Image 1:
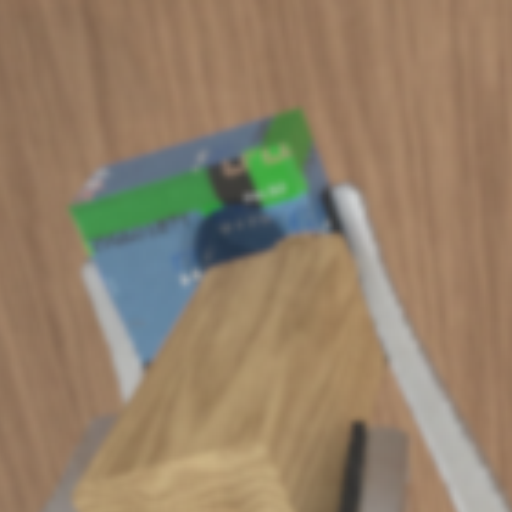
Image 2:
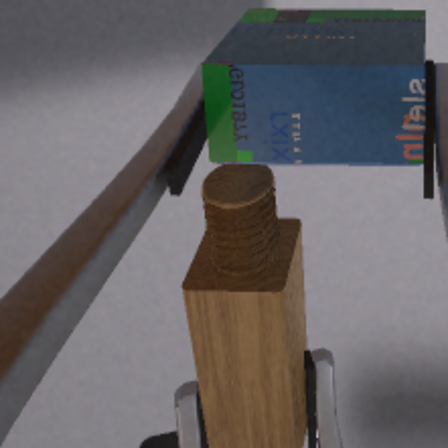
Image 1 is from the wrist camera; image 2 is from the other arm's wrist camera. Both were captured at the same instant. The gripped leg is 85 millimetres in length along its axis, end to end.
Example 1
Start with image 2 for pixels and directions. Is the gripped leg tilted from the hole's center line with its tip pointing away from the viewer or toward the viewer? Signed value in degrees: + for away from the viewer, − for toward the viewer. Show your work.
Tip at (237, 180)
50 mm back along its center line: (254, 347)
If it were straight, that would be at (251, 365)
The difference has a component of 17.1 px away from the viewer
At about 3.31 px/mm, that's 17.1 / 3.31 = 5.2 mm
Its tail end leans asin(5.2 / 50) = 6° that way, so its tip points toward the viewer
Answer: -6
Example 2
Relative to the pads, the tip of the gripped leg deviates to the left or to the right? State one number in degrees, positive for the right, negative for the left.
-1
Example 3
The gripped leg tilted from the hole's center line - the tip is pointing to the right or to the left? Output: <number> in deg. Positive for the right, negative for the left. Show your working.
Tip at (237, 180)
50 mm back along its center line: (254, 347)
If it were straight, that would be at (251, 365)
The difference has a component of 3.4 px to the right
At about 4.33 px/mm, that's 3.4 / 4.33 = 0.8 mm
Its tail end leans asin(0.8 / 50) = 1° that way, so its tip points to the left
Answer: -1
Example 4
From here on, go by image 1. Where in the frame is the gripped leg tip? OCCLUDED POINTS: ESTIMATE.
(313, 274)
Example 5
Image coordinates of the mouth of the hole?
(238, 252)
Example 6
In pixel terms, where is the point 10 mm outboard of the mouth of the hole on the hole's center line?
(228, 276)
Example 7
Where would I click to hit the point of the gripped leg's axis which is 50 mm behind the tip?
(261, 403)
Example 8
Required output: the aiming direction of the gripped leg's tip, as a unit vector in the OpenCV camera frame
[0.07, -0.34, 0.94]
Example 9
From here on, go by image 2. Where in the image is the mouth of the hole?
(303, 126)
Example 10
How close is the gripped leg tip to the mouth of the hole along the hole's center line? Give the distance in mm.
11.5 mm
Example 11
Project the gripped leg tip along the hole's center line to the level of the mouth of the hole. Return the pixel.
(234, 132)
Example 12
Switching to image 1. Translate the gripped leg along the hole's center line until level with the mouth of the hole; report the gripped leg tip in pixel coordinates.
(320, 246)
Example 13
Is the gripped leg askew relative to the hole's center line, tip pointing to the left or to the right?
Right
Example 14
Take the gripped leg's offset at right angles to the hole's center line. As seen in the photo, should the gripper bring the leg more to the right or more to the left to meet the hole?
It should bring it more to the left.
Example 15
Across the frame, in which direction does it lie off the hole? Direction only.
right
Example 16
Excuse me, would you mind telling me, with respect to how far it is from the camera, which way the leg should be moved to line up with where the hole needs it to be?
Farther from the camera
